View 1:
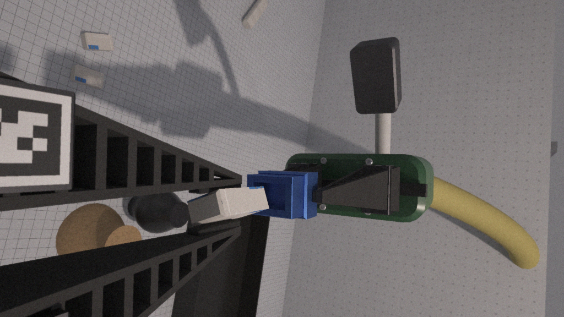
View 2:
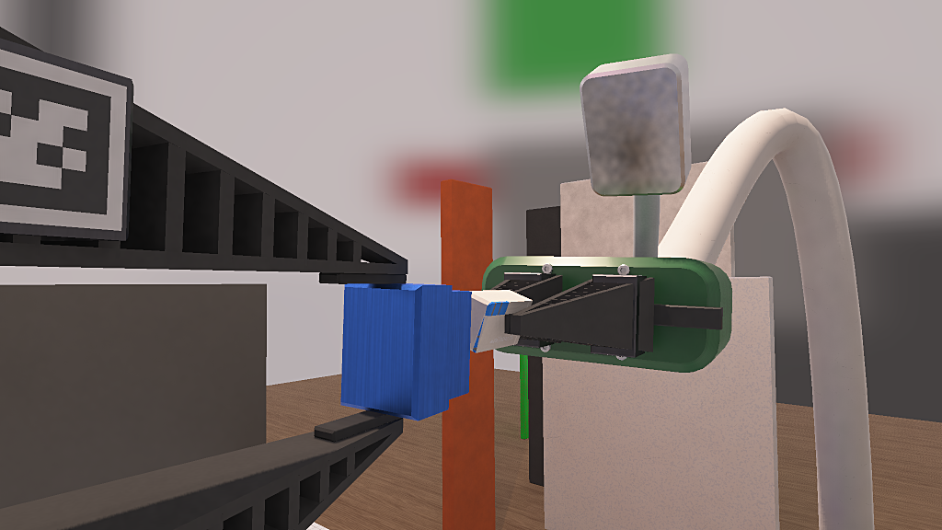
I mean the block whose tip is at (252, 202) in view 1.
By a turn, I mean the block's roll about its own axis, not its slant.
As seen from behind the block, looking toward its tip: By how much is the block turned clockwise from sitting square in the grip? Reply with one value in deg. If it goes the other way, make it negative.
-20
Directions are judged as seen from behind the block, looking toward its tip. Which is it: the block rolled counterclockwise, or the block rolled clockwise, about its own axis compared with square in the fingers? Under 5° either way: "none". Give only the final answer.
Counterclockwise
